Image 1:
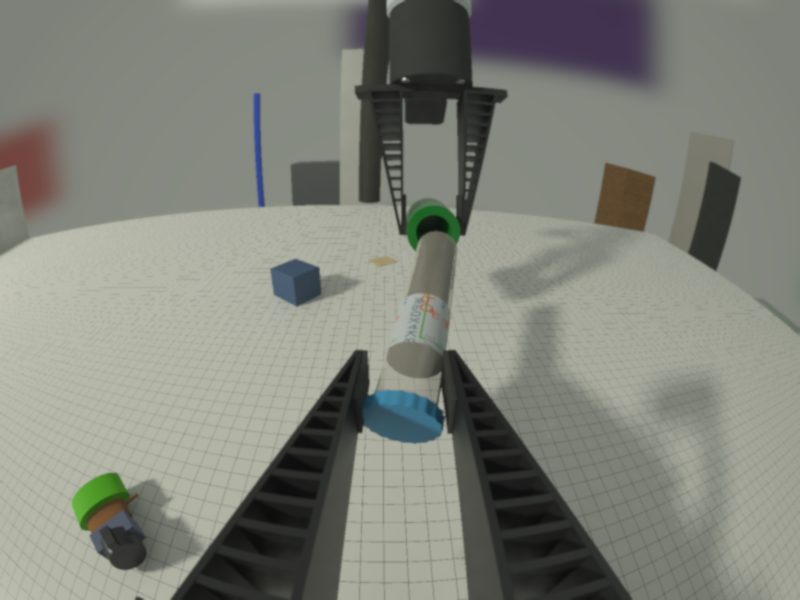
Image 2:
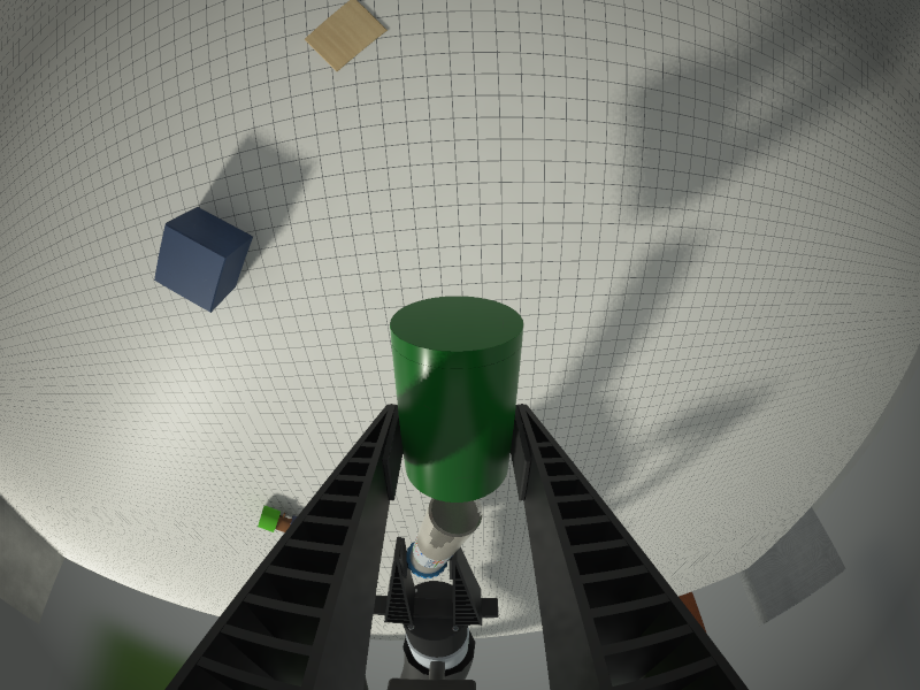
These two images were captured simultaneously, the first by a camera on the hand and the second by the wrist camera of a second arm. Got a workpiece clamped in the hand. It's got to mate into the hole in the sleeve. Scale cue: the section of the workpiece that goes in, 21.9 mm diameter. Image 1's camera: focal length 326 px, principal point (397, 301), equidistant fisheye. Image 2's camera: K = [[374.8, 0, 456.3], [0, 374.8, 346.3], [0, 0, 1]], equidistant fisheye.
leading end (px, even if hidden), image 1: (437, 248)
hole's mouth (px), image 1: (433, 232)
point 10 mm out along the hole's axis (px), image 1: (435, 235)
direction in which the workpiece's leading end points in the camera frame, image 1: [0.20, -0.66, 0.73]
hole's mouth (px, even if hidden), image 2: (456, 463)
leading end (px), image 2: (456, 510)
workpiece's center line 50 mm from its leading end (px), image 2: (438, 539)
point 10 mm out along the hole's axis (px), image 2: (456, 482)
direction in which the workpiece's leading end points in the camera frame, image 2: [0.18, -0.68, -0.71]
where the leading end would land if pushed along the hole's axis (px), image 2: (456, 457)
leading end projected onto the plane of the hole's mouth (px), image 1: (433, 236)

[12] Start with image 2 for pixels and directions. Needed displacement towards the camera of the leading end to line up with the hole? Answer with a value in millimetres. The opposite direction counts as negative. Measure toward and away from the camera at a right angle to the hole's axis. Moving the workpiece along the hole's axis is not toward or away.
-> 2.8

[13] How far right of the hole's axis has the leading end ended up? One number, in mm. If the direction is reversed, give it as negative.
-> -0.2

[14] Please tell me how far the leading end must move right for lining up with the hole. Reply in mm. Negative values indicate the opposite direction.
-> 0.2

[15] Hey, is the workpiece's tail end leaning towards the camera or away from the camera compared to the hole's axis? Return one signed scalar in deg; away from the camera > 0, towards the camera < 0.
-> 18

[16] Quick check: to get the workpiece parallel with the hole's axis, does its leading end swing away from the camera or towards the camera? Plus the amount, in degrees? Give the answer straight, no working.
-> away, 18 degrees
